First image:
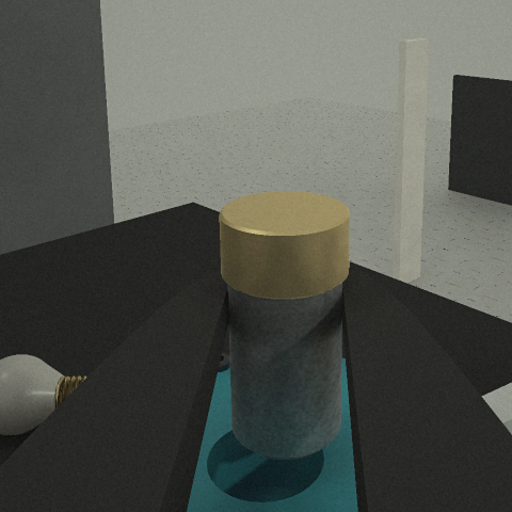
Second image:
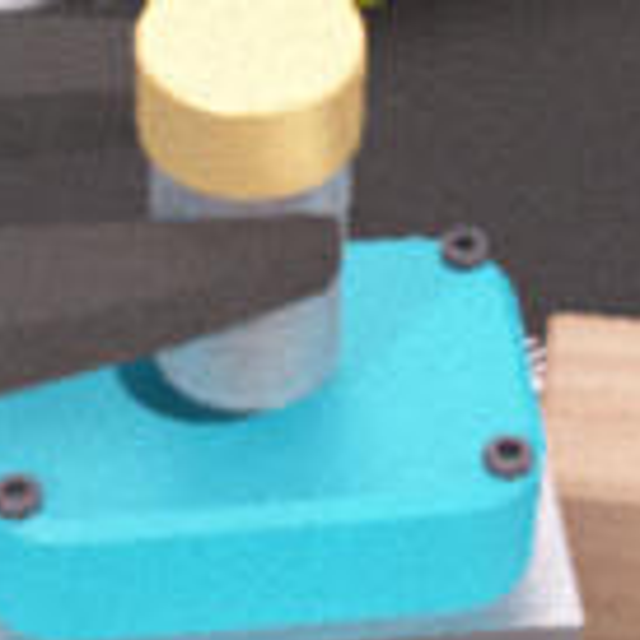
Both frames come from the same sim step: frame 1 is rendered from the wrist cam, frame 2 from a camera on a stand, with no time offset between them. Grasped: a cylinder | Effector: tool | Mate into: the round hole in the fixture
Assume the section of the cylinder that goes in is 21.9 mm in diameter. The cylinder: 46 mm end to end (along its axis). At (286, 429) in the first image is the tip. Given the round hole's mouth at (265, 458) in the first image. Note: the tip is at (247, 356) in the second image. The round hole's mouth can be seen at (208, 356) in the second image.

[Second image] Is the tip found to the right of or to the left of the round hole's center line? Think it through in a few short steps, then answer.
Tip at (247, 356), round hole at (208, 356)
Gap along the axis ≈ 3.3 mm
Pushed straight in, it lands at (247, 376)
Its miss has a component of 39.4 px to the right
Scale that way ≈ 8.4 px/mm
Offset = 39.4 / 8.4 = 4.7 mm
Answer: right

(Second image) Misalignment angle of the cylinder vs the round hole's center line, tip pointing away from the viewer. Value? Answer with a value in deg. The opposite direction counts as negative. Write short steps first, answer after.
Tip at (247, 356)
30 mm back along its center line: (249, 156)
If it were straight, that would be at (249, 156)
The difference has a component of 0.0 px toward the viewer
At about 6.08 px/mm, that's 0.0 / 6.08 = 0.0 mm
Its top leans asin(0.0 / 30) = 0° that way
Answer: 0

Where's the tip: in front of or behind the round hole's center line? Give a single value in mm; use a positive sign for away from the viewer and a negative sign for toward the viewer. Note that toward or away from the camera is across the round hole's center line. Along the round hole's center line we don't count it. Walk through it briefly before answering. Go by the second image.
The second image: tip at (247, 356), round hole at (208, 356)
The first image: tip at (286, 429), round hole at (265, 458)
Let g be the gap along the axis, d the offset away from the second image's camera, and s the offset to the right in the second image
s ≈ 4.7 mm
In the second image it looks 0.0 mm out along the axis: 0.72 g + 0.69 d - 0.01 s = 0.0
In the first image it looks 4.3 mm across the axis (right is positive): -0.98 d + 0.19 s = 4.3
Solving: g = 3.4 mm, d = -3.5 mm
Answer: -3.5
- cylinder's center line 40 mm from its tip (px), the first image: (285, 241)
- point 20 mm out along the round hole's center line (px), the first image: (264, 366)
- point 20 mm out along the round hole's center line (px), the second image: (207, 227)
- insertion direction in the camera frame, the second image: [0.01, 0.55, 0.84]
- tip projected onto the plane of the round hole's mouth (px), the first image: (286, 443)
